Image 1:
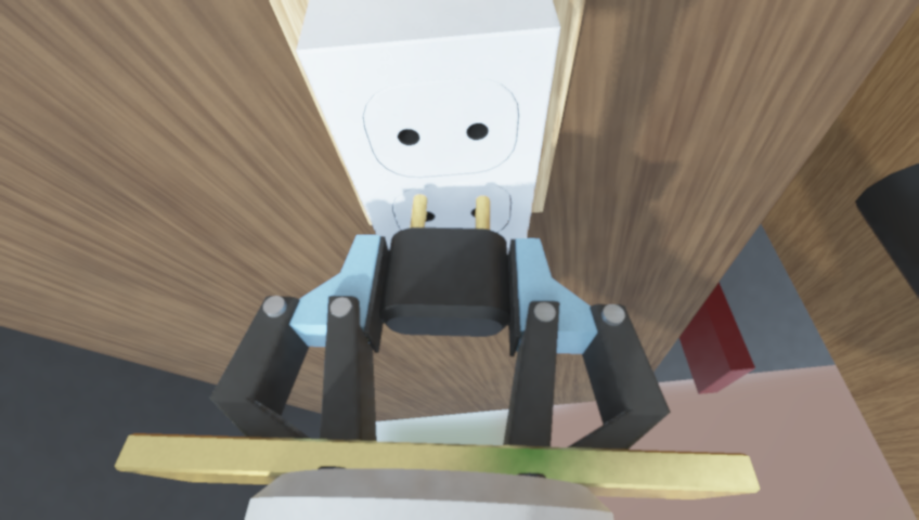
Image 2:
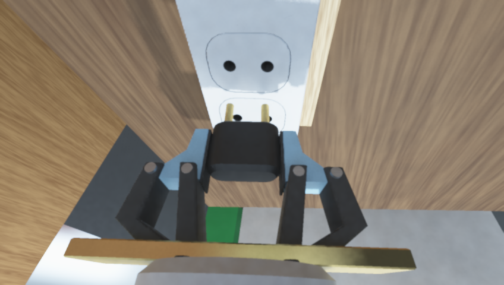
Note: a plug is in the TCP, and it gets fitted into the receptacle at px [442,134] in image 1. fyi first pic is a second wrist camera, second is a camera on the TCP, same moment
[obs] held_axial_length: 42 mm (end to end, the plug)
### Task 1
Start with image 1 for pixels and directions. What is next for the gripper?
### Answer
Swing the plug's rear end 5 degrees right and 4 degrees away from the camera, pivoting on its tip. Turn it 3 degrees counterclockwise, as seen from its rear end. Shift the plug 1.7 mm left and 18.1 mm towards the camera. Then guide it straight in.
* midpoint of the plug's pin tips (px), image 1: [451, 198]
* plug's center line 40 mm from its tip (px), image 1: [444, 318]
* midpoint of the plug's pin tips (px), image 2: [247, 105]
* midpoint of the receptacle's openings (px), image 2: [252, 118]
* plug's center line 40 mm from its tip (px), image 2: [243, 171]
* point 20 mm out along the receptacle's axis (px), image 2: [248, 143]
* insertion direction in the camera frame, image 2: [0.11, -0.79, 0.61]
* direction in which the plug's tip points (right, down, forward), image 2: [0.03, -0.83, 0.56]
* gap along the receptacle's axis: 7.9 mm
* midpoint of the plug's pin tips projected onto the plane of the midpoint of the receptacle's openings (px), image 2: [249, 95]
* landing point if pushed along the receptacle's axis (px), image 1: [450, 178]
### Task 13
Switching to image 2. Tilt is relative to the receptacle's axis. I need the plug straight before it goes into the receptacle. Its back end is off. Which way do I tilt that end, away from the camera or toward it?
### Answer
Toward the camera.
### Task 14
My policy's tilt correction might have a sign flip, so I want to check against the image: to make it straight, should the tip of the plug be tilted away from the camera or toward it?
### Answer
The tip should be tilted away from the camera.
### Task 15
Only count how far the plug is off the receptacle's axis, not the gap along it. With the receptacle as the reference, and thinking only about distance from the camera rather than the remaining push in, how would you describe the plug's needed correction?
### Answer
Further from the camera
